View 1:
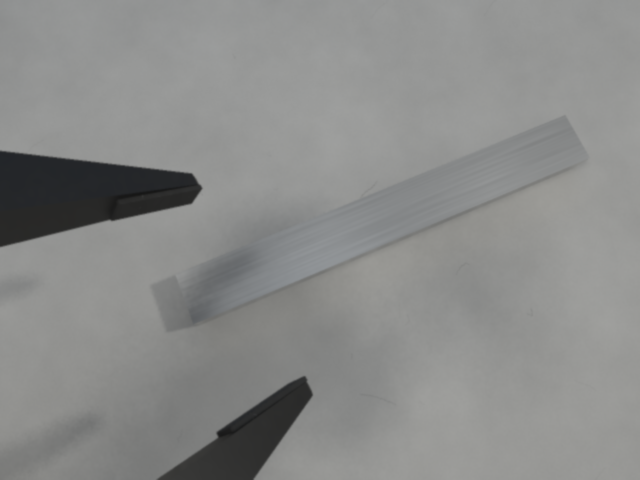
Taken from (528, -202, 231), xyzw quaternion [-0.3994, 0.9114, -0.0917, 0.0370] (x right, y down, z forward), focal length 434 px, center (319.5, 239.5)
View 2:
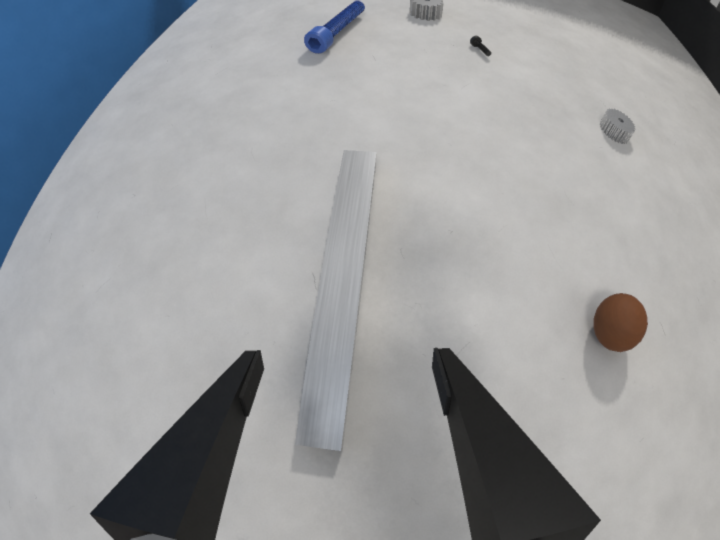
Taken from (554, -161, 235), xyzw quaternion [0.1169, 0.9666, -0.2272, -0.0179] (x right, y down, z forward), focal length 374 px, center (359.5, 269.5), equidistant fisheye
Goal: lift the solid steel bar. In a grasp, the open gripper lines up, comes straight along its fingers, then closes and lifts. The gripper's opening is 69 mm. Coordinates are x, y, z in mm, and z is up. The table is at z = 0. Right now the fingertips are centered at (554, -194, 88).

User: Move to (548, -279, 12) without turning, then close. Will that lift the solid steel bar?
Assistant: Yes
